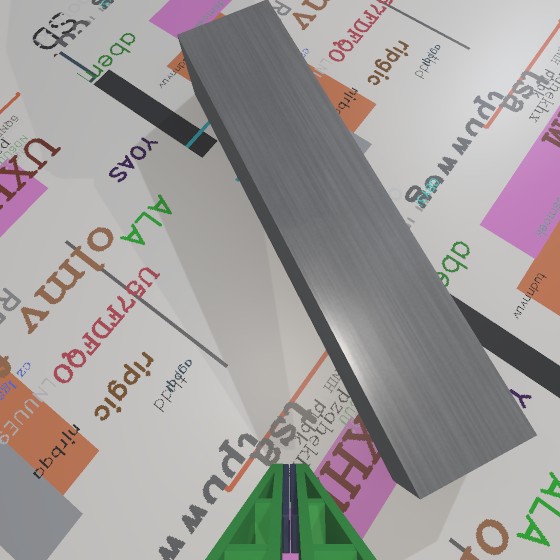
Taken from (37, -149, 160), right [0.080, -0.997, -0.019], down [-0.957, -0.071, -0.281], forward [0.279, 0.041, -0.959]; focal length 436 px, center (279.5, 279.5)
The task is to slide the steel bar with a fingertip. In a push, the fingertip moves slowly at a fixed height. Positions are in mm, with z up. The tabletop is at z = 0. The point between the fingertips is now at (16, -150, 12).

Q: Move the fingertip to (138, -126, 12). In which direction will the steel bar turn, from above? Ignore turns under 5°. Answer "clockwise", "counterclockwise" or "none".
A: clockwise
